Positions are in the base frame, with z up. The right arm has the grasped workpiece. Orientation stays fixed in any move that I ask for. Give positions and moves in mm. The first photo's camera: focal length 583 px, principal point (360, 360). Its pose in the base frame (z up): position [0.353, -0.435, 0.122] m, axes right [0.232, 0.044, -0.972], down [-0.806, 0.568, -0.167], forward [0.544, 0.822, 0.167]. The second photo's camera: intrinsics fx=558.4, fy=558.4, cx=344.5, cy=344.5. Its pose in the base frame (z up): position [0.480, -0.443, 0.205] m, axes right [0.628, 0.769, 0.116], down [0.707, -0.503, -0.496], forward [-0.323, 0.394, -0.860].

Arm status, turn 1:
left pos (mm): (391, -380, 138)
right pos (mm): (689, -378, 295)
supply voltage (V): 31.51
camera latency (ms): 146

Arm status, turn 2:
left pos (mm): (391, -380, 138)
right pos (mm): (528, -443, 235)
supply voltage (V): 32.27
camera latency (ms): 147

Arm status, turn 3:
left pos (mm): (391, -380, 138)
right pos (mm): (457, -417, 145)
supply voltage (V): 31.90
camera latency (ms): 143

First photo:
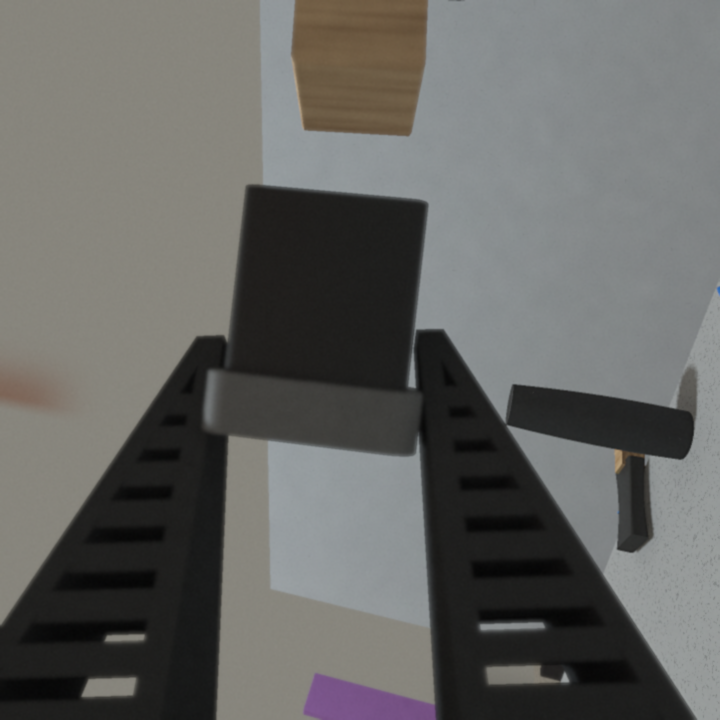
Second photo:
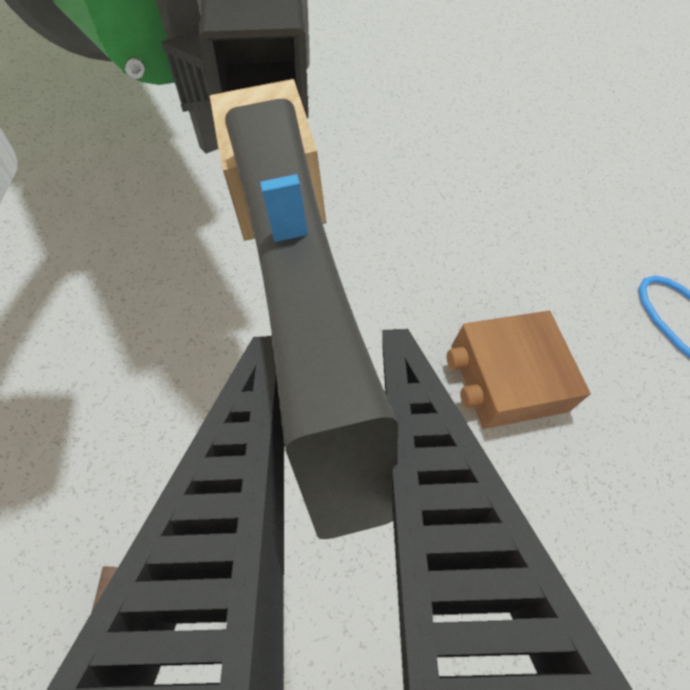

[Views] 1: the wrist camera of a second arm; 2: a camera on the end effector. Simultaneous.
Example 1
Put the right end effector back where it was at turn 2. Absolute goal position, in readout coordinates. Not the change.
(528, -443, 235)
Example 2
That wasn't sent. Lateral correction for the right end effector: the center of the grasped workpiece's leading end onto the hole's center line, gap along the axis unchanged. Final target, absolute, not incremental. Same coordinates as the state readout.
(457, -417, 145)
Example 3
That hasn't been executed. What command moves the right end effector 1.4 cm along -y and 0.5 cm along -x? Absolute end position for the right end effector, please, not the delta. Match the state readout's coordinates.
(452, -431, 145)
